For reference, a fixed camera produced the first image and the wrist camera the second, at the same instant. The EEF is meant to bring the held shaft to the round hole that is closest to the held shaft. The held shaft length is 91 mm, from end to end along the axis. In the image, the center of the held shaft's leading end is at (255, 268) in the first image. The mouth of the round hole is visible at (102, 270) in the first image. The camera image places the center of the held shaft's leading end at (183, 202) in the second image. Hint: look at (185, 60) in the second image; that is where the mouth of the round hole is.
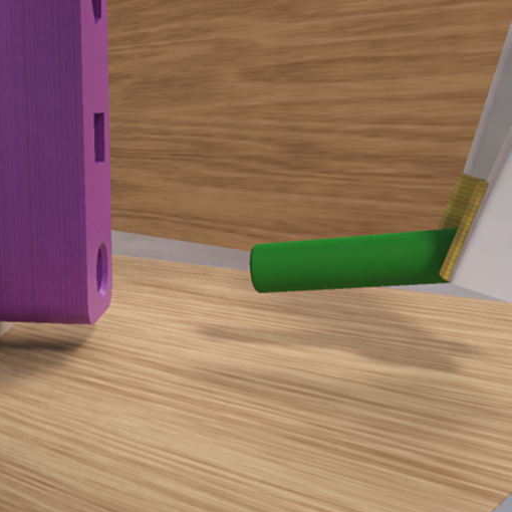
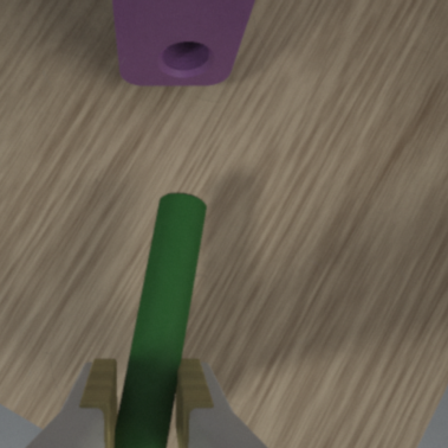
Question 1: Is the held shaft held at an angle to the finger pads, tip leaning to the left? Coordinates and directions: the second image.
no
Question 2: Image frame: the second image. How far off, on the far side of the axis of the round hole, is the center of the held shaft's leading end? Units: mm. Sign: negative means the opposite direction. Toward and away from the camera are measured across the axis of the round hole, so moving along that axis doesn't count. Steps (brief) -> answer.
The second image: tip at (183, 202), round hole at (185, 60)
The first image: tip at (255, 268), round hole at (102, 270)
Let g be the gap along the axis, d the offset away from the second image's camera, and s the offset to the right in the second image
s ≈ -1.3 mm
In the second image it looks 43.0 mm out along the axis: 0.83 g + 0.55 d = 43.0
In the first image it looks -1.3 mm across the axis (down is positive): 0.96 d - 0.28 s = -1.3
Solving: g = 53.0 mm, d = -1.7 mm
Answer: -1.7
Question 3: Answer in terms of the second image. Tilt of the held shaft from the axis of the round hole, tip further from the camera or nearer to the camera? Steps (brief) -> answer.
If it were straight, the held shaft would be seen about 73° from end-on
It's seen about 66° from end-on
Its back end leans 73 - 66 = 7° nearer to the camera, so its tip points further from the camera
Answer: further
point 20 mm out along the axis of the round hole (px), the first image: (158, 271)
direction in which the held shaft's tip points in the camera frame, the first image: [-0.88, 0.07, 0.47]
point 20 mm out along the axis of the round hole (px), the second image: (186, 113)
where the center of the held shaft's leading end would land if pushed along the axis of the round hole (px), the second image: (182, 57)
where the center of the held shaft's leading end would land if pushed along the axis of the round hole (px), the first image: (101, 266)
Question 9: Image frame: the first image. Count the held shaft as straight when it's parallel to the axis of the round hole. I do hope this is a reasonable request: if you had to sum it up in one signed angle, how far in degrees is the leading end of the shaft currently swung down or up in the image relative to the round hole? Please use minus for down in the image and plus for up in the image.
-5°
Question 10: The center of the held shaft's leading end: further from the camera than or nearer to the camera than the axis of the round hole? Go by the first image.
nearer
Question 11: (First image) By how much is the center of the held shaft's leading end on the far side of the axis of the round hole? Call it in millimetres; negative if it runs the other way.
-1.7
